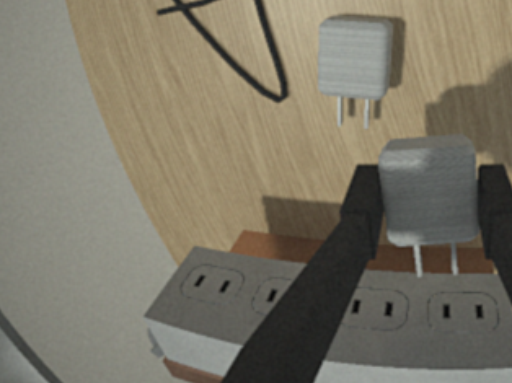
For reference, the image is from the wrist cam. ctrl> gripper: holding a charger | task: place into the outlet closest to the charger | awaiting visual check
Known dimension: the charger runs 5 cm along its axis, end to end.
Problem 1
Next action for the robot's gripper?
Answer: Swing the charger's rear end 7° right and 9° closer to the camera, pivoting on its tip. Move the charger 10.9 mm right and 3.1 mm closer to the camera. Then push it straight in.
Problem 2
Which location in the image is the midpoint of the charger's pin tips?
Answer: (437, 271)
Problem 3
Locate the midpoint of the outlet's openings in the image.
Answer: (462, 311)
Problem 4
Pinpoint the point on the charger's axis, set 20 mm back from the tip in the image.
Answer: (433, 224)
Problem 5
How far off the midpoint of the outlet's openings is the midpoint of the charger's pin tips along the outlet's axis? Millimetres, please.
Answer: 17.9 mm
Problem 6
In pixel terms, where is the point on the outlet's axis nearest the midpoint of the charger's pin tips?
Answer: (467, 279)
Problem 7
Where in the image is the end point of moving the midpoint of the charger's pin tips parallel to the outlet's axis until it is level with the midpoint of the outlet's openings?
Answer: (435, 303)
